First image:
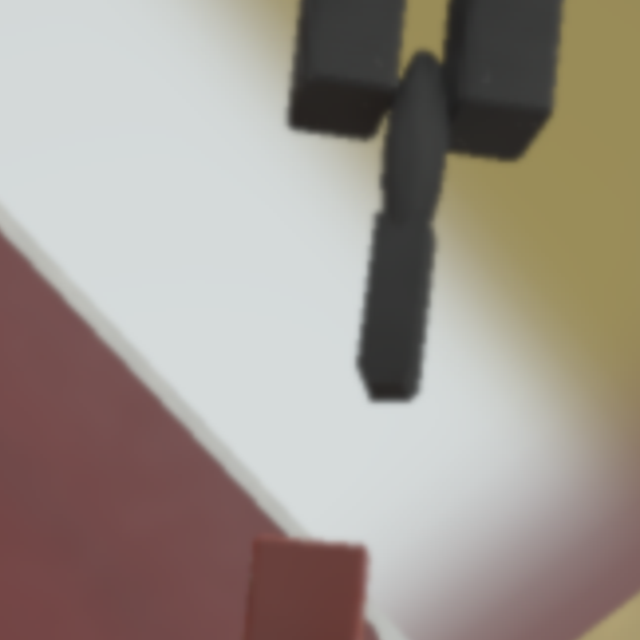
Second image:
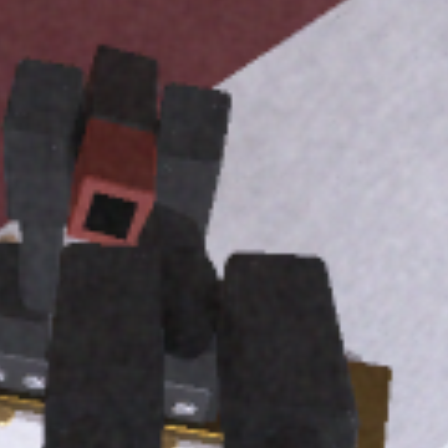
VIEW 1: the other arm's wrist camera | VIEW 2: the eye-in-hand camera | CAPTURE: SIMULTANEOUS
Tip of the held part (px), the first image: (386,393)
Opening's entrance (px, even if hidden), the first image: (313,546)
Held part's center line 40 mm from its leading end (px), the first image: (424,64)
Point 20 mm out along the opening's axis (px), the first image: (335,335)
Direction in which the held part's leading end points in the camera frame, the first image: [-0.14, 0.94, -0.31]
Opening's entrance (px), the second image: (110,216)
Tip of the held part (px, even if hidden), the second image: (164,227)
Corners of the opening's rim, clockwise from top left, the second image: (94,191), (138,202), (125,240), (82,229)
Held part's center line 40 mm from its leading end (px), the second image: (194,339)
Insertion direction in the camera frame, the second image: [0.04, -0.54, 0.84]
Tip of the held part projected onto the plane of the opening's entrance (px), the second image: (165,160)
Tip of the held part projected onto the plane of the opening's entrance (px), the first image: (369,564)

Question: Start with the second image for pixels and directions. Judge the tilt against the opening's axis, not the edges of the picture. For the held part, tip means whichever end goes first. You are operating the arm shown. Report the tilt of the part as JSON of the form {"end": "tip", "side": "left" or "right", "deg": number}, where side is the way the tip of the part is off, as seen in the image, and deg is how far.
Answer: {"end": "tip", "side": "left", "deg": 4}

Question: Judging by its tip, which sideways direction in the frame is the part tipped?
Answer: Left

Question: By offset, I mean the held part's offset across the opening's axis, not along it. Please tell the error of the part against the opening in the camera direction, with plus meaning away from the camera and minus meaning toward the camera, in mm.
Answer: -9.1 mm

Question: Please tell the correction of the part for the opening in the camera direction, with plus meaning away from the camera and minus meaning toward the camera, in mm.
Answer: +9.1 mm

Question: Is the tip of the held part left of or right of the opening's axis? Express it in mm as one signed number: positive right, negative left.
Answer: 7.2

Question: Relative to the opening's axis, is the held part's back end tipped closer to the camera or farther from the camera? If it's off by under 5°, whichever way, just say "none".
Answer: Closer

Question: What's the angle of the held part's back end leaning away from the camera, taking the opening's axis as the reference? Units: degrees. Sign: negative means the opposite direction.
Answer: -15

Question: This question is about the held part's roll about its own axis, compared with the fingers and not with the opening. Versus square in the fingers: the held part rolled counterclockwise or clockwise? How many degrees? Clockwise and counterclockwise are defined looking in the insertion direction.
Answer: Clockwise, 23°

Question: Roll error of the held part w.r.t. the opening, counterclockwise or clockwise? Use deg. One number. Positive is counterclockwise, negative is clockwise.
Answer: -11

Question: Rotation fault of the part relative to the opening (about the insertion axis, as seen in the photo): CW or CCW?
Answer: CW
